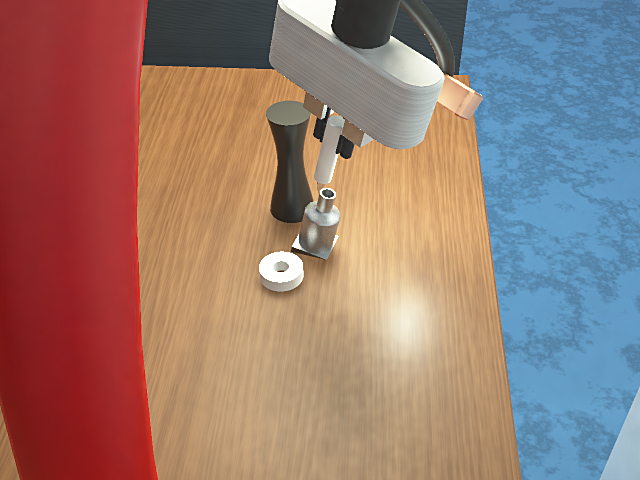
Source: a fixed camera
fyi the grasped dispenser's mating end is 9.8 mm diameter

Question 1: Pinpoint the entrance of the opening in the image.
(327, 193)
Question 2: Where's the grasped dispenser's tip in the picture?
(318, 192)
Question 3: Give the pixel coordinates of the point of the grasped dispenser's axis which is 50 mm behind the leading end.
(330, 148)
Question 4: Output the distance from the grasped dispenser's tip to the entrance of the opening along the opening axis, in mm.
2 mm
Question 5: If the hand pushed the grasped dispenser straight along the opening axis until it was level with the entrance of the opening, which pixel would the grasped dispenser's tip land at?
(318, 193)
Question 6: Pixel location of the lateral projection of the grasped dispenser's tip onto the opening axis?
(328, 191)
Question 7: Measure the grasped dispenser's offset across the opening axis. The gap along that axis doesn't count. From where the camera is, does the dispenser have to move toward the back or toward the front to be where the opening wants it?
back
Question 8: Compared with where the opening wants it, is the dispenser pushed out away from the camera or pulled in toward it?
Pulled in
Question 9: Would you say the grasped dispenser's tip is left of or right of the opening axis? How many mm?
Left, 8 mm
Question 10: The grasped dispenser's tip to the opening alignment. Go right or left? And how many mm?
Right, 8 mm
